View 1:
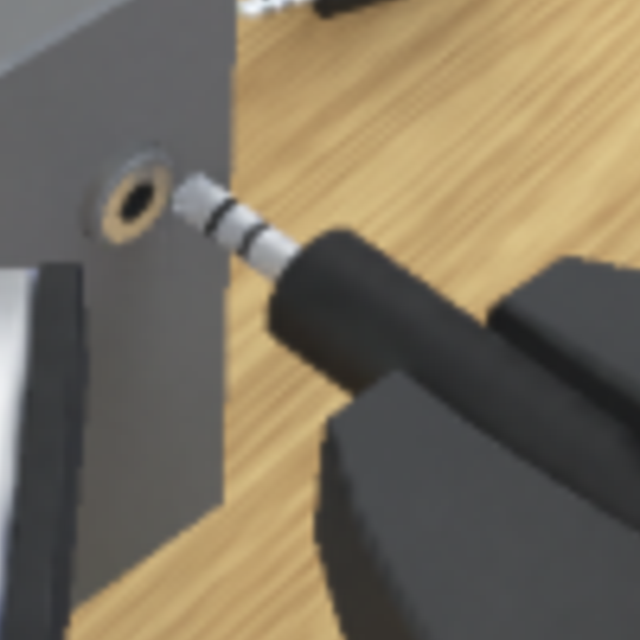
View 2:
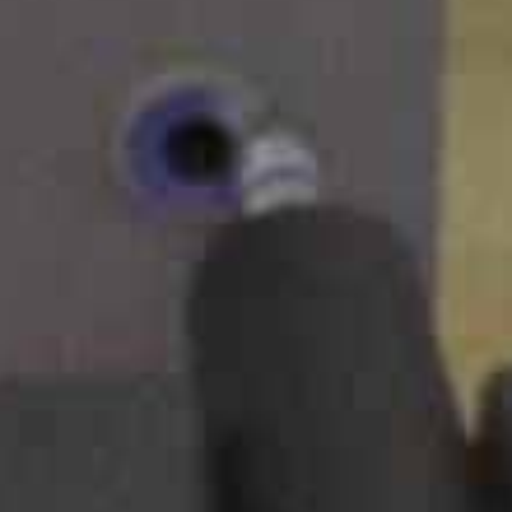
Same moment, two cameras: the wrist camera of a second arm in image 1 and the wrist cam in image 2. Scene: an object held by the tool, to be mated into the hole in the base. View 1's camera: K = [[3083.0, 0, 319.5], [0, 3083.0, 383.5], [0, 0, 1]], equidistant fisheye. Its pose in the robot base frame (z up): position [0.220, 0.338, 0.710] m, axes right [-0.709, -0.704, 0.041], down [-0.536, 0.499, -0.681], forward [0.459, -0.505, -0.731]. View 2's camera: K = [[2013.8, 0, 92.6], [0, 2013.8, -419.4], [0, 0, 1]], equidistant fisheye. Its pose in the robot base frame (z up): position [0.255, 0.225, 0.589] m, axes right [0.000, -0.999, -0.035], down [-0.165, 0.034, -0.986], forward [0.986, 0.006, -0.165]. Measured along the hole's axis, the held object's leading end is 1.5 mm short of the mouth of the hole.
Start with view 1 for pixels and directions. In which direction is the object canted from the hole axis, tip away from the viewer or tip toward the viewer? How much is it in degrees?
0°
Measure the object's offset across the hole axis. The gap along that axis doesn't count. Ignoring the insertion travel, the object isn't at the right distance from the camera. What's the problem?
It's too far from the camera.
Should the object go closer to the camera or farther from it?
Closer
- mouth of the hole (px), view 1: (136, 201)
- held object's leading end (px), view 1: (184, 190)
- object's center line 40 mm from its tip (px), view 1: (570, 473)
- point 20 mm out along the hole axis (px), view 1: (320, 339)
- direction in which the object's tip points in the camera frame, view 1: [-0.71, -0.54, 0.46]
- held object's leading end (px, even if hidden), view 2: (275, 162)
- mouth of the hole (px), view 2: (198, 150)
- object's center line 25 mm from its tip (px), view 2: (330, 445)
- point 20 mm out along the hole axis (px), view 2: (222, 360)
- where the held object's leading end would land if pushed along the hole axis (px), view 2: (273, 149)
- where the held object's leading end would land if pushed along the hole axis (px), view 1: (172, 180)
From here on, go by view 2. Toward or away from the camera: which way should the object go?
Toward the camera
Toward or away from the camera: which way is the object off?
Away from the camera
